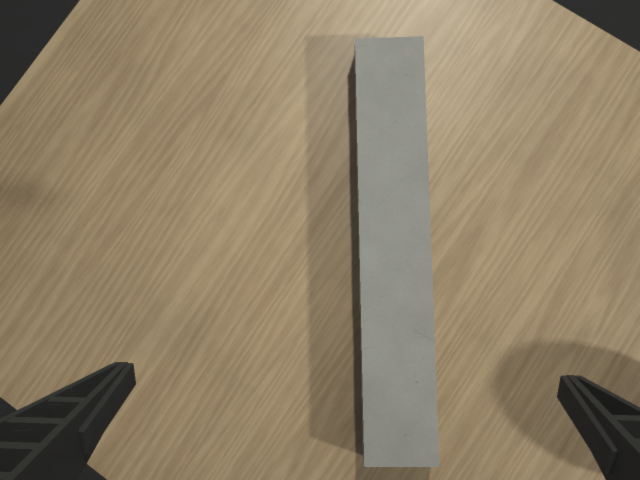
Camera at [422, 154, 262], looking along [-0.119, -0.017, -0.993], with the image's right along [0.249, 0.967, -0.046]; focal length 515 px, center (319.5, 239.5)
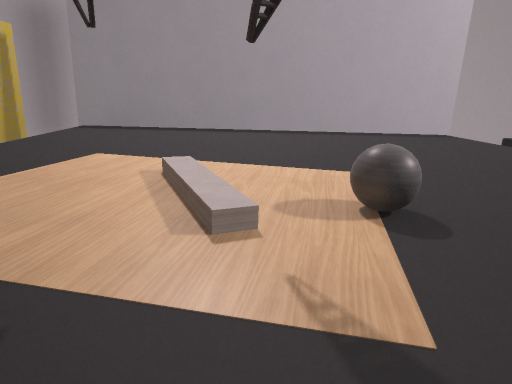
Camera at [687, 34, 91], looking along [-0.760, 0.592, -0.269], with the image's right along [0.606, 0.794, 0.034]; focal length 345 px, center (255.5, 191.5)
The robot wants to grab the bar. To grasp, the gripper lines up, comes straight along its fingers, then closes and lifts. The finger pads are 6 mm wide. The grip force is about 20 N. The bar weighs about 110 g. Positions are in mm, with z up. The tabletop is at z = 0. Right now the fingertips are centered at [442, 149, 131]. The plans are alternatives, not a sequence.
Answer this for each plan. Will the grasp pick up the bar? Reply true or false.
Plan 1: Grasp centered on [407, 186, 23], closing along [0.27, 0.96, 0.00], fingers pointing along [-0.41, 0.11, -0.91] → false
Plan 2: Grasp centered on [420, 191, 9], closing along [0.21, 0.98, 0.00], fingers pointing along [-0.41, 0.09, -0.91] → true
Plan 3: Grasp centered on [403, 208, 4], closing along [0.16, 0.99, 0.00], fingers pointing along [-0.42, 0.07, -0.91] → true
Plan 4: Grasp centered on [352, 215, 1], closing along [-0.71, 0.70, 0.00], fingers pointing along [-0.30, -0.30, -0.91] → false
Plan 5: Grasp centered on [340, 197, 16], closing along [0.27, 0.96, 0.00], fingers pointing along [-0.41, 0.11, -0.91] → true
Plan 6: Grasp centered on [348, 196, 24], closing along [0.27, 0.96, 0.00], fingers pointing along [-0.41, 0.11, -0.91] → false
